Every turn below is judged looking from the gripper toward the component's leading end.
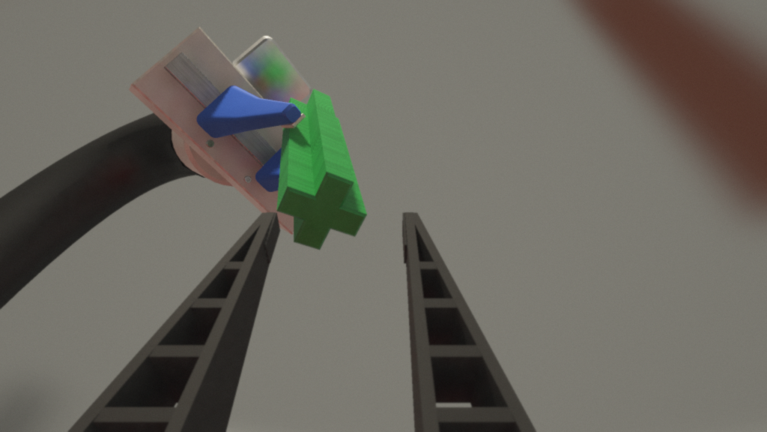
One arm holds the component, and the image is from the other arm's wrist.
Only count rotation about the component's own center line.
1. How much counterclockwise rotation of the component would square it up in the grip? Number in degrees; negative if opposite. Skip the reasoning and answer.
28

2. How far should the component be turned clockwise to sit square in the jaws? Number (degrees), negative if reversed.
-28
